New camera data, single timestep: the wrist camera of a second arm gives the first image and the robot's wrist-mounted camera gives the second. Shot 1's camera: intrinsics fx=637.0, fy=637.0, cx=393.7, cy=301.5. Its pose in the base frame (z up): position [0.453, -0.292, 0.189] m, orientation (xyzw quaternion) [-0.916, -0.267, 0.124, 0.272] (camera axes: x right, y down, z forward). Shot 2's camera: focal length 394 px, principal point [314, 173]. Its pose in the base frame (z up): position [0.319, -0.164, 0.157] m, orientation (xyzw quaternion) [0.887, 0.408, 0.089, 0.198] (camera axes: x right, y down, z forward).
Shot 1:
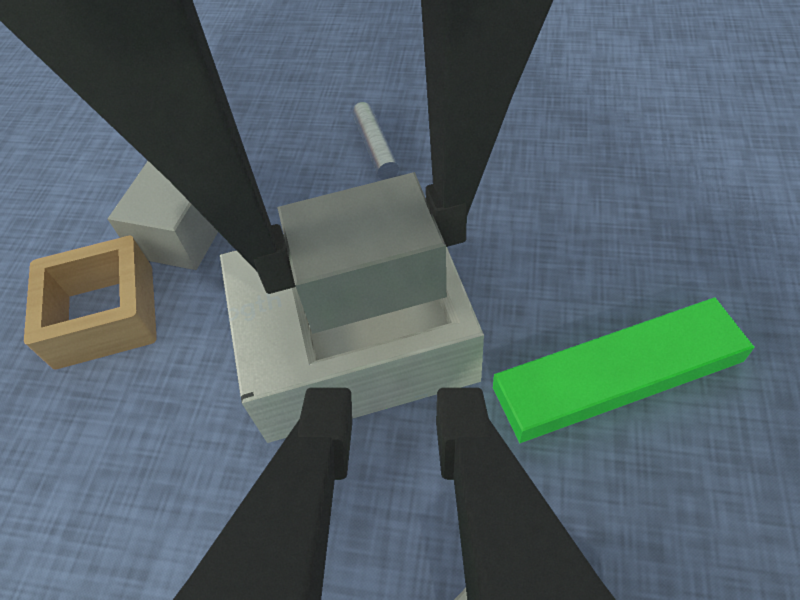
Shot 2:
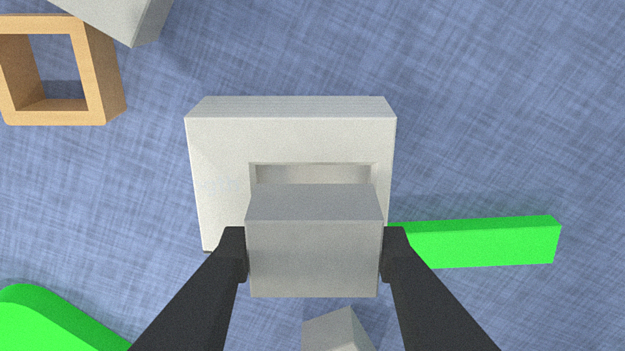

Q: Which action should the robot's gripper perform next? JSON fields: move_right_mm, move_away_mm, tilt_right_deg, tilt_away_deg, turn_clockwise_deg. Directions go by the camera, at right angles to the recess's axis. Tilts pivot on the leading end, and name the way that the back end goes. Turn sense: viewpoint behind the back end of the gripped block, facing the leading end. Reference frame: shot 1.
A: {"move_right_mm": -0.3, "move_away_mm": 0.0, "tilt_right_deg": 0, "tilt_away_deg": 0, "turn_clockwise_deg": 0}
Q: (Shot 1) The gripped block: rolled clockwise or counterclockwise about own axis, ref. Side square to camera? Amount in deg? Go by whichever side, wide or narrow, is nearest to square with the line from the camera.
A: Counterclockwise, 5°
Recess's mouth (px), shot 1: [371, 297]
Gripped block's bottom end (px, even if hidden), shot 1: [368, 278]
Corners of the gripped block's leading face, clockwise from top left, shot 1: [297, 261], [417, 230], [443, 297], [314, 332]
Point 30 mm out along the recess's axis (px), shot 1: [358, 233]
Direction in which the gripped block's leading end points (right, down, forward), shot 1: [0.08, 0.56, 0.82]
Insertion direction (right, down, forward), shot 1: [0.08, 0.56, 0.82]
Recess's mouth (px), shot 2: [313, 204]
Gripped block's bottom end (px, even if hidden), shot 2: [314, 218]
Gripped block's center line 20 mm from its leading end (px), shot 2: [314, 253]
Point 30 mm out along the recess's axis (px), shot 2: [312, 254]
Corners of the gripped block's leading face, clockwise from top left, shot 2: [257, 184], [370, 184], [366, 249], [262, 249]
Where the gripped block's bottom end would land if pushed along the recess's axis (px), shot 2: [314, 204]
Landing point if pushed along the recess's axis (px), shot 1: [372, 297]
